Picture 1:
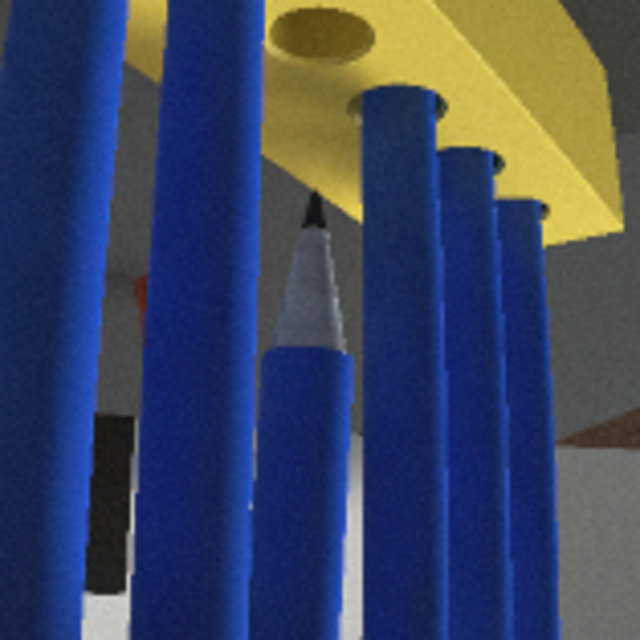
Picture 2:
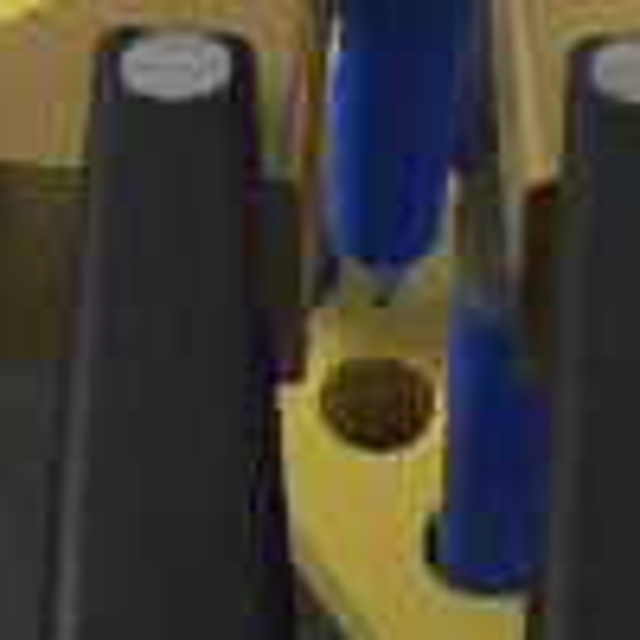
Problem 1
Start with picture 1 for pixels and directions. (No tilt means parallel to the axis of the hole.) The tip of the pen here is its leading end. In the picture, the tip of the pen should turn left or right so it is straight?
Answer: left

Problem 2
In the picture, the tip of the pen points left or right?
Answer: right

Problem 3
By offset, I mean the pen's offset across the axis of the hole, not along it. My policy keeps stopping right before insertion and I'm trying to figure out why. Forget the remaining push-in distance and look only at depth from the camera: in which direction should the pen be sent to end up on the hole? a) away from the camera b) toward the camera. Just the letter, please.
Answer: b
